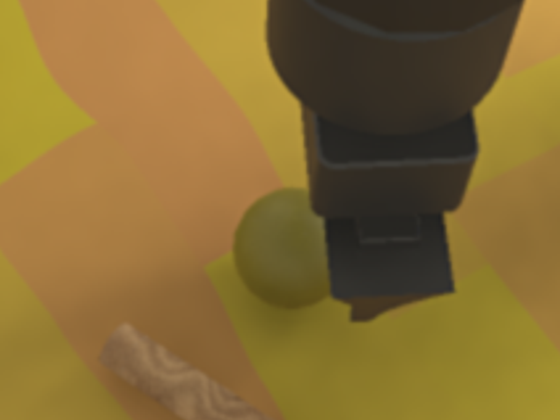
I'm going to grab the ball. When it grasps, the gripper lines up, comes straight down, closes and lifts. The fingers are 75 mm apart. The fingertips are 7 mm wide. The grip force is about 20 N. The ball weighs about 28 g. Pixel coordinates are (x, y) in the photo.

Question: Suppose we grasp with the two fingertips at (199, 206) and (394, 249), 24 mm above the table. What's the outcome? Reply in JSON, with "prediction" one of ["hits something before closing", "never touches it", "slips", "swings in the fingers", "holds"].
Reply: {"prediction": "holds"}
